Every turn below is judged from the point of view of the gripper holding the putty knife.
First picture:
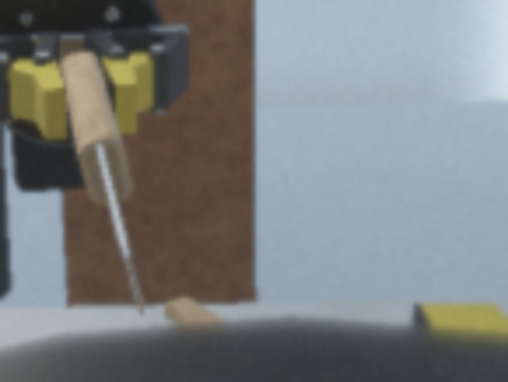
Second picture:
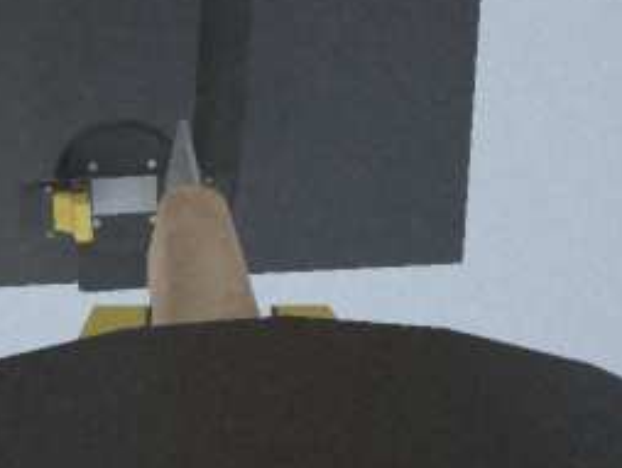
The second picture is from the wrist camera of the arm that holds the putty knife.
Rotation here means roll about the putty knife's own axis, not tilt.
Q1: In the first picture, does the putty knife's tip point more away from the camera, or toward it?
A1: Toward

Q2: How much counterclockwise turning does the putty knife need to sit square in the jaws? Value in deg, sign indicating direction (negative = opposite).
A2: 13
